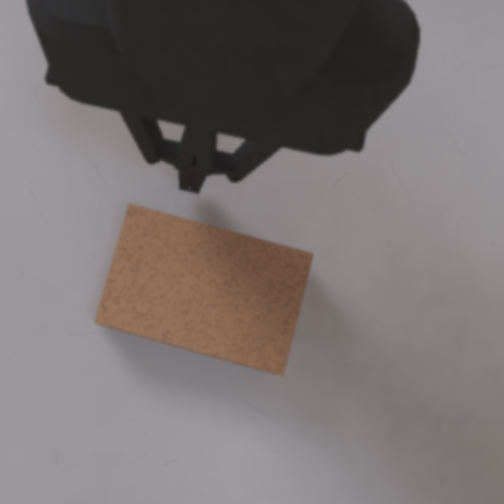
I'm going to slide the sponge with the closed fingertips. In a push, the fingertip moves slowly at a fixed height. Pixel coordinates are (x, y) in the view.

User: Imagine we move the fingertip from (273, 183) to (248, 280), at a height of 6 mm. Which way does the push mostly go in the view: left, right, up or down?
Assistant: down

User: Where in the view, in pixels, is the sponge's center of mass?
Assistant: (202, 290)

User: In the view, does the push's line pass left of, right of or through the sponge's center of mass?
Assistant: Right of it

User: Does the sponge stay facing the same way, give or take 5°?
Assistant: No
